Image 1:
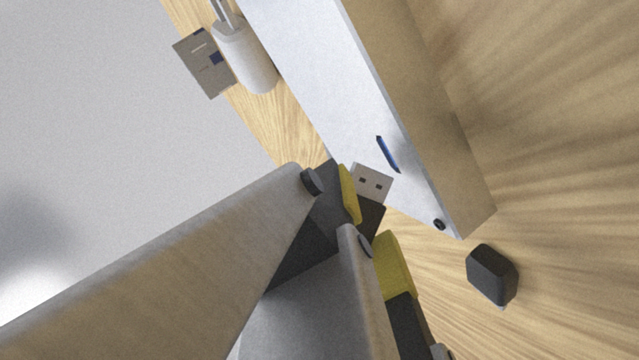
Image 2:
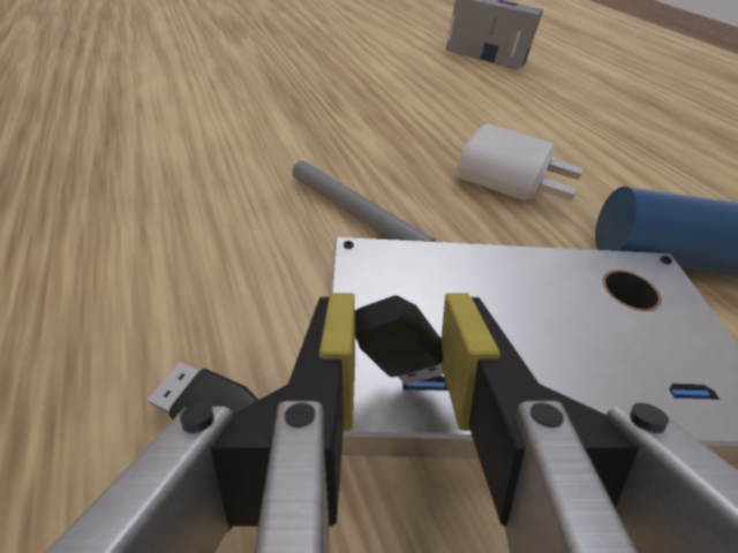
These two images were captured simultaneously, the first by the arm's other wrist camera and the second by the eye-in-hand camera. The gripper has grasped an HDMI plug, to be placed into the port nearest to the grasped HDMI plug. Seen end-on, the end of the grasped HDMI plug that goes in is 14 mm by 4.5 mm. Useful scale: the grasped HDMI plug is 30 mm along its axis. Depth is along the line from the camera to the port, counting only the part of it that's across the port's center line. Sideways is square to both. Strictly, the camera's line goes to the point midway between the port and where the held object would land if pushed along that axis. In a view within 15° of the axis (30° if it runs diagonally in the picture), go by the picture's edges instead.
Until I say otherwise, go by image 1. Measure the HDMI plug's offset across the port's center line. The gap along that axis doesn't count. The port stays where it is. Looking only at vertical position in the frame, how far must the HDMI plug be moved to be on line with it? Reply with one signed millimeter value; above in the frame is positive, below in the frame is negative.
+1 mm
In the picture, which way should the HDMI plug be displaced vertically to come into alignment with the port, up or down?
Up
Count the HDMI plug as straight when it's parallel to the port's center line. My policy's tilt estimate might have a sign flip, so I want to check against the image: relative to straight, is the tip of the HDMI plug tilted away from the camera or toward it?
The tip is tilted toward the camera.
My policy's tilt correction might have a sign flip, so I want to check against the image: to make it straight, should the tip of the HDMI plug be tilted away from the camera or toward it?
The tip should be tilted away from the camera.
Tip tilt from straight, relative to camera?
16.0° toward the camera.
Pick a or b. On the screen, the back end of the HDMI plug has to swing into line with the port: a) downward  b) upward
b
